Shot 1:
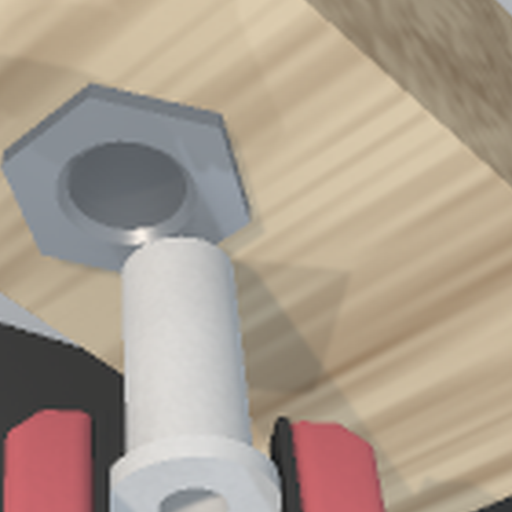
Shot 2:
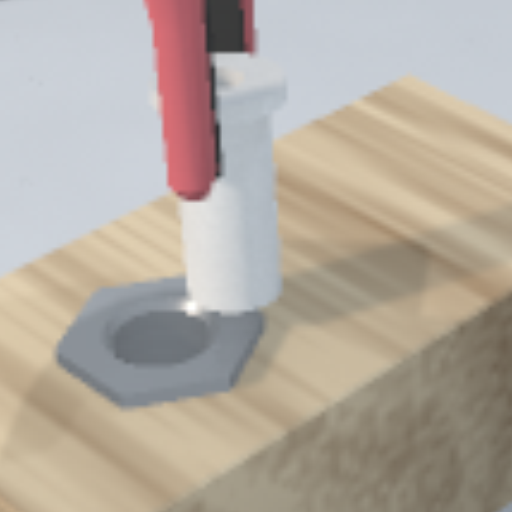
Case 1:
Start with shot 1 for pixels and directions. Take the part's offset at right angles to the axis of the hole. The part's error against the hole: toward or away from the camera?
Away
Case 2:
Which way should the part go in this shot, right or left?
It should go left.
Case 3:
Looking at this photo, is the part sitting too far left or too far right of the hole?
It's sitting too far right.
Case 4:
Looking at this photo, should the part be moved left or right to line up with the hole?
It should be moved left.
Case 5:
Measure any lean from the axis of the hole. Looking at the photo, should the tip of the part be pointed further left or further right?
It should be pointed further right.
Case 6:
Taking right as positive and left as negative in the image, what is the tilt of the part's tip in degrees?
-5.2°
